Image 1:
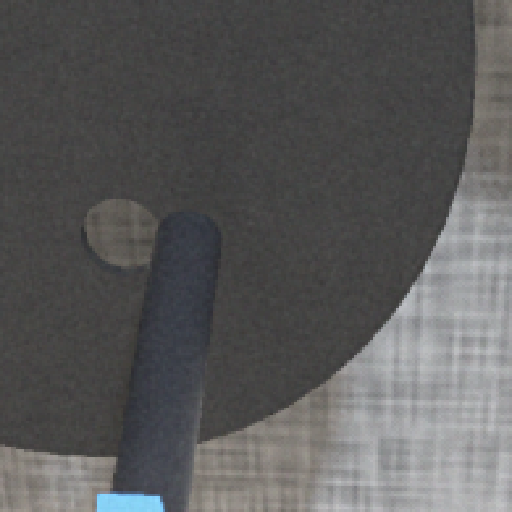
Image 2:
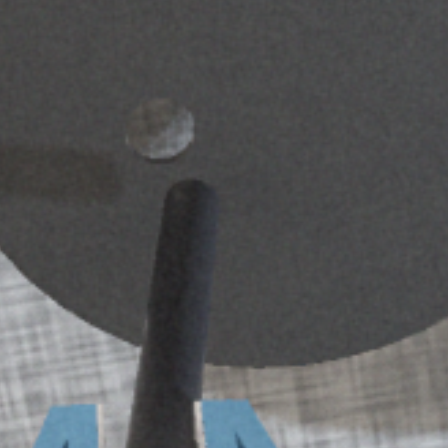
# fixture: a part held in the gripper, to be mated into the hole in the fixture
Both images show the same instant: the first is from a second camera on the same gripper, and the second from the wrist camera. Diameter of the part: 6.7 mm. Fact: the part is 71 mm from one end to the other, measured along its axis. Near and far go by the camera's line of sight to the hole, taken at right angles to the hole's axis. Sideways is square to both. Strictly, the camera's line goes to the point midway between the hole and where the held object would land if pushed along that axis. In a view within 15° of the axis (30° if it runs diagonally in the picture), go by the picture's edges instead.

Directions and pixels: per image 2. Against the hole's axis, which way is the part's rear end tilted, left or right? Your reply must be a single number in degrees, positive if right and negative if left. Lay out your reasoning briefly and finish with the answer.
Tip at (192, 204)
50 mm back along its center line: (162, 436)
If it were straight, that would be at (227, 398)
The difference has a component of 71.4 px left
At about 10.65 px/mm, that's 71.4 / 10.65 = 6.7 mm
Its rear end leans asin(6.7 / 50) = 8° that way, so its tip points right
So: -8
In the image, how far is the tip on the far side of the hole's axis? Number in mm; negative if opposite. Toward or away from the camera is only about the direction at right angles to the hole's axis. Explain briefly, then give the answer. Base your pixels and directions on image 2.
Image 2: tip at (192, 204), hole at (160, 131)
Image 1: tip at (188, 240), hole at (121, 238)
Let g be the gap along the axis, d the offset away from image 2's camera, and s the offset to the right in image 2
s ≈ 2.3 mm
In image 2 it looks 9.2 mm out along the axis: 0.33 g + 0.94 d - 0.02 s = 9.2
In image 1 it looks -2.6 mm out along the axis: 0.45 g - 0.4 d - 0.8 s = -2.6
Solving: g = 5.4 mm, d = 7.9 mm
So: +7.9
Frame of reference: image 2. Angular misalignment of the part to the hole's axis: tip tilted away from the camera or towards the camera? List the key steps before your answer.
Tip at (192, 204)
50 mm back along its center line: (162, 436)
If it were straight, that would be at (227, 398)
The difference has a component of 30.4 px away from the camera
At about 9.3 px/mm, that's 30.4 / 9.3 = 3.3 mm
Its rear end leans asin(3.3 / 50) = 4° that way, so its tip points towards the camera
So: towards
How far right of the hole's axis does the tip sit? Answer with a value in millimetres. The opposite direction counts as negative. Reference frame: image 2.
+2.3
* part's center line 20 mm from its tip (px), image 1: (170, 360)
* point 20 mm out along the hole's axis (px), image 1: (82, 327)
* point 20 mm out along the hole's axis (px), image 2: (169, 190)
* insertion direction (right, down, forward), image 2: [0.05, -0.42, 0.91]
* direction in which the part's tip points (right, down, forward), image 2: [0.17, -0.50, 0.85]
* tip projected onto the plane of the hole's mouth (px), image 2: (189, 188)
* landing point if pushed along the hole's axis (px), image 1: (196, 218)
